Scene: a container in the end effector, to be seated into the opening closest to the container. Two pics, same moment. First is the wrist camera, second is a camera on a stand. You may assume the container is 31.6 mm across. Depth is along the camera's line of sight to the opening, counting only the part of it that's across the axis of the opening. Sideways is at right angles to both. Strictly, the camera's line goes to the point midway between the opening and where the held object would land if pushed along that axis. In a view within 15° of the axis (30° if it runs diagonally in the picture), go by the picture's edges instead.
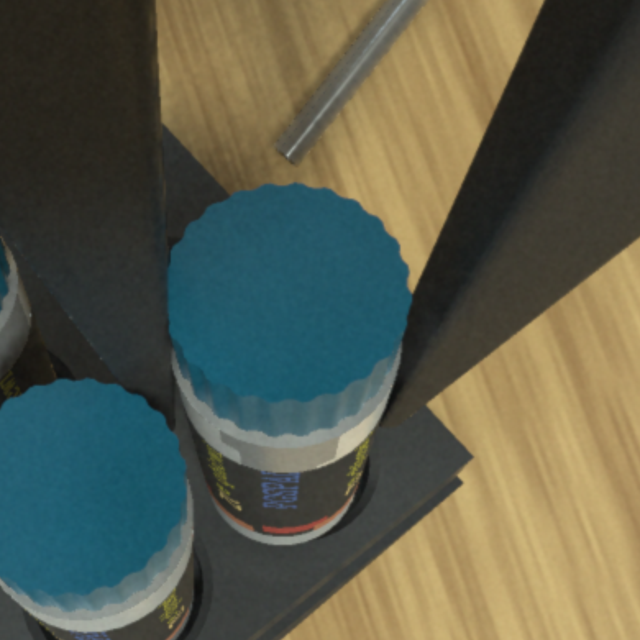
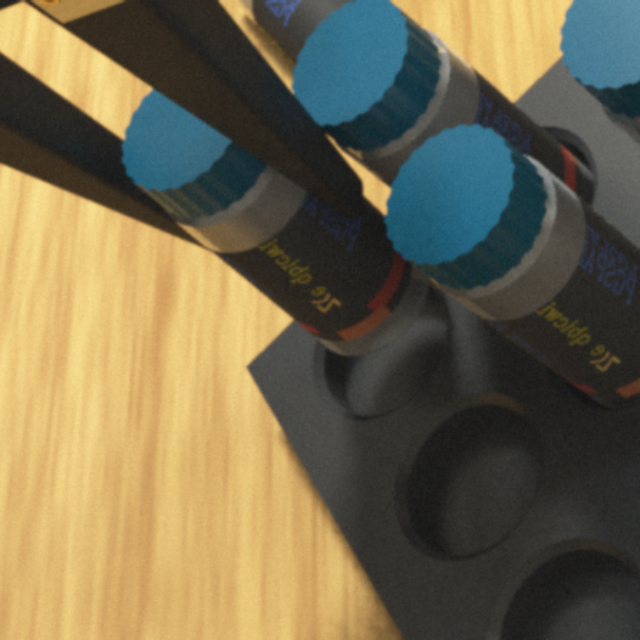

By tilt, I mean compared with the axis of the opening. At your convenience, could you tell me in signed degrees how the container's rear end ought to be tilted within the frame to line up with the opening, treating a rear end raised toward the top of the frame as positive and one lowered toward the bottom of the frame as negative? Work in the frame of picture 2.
-5°
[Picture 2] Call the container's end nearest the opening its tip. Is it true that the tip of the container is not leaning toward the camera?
Yes
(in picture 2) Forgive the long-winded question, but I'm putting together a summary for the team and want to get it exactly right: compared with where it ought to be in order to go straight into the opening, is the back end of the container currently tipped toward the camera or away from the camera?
Toward
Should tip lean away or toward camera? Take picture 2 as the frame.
toward
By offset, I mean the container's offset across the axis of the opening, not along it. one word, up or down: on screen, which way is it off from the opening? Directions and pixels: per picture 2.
up
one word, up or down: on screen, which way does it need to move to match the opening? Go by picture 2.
down
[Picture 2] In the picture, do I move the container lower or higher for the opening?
Move it lower in the picture.
